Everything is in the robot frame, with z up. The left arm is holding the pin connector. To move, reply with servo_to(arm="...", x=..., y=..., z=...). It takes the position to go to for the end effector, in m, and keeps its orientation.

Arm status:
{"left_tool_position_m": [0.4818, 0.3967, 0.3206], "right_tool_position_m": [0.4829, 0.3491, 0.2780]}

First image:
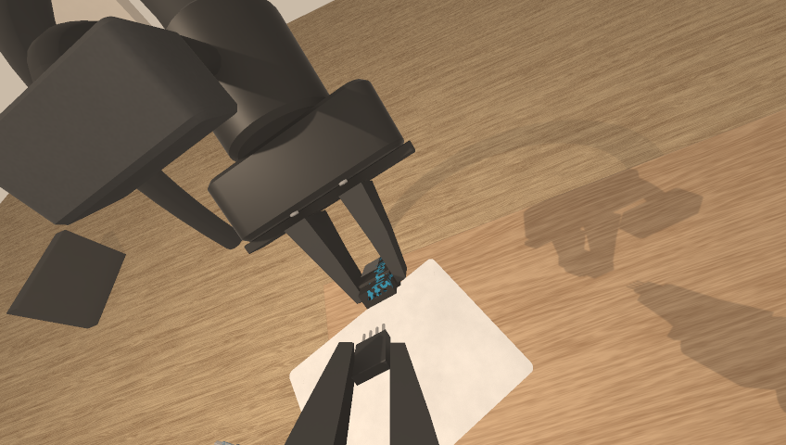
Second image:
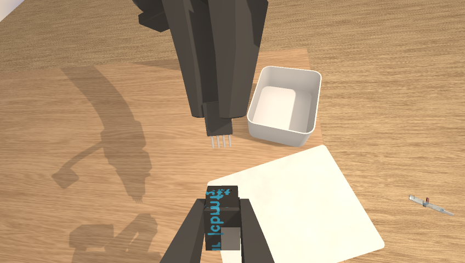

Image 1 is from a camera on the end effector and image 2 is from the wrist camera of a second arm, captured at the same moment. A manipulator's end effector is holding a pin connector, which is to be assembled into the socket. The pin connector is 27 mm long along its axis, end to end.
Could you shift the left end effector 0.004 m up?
servo_to(arm="left", x=0.4818, y=0.3967, z=0.3246)
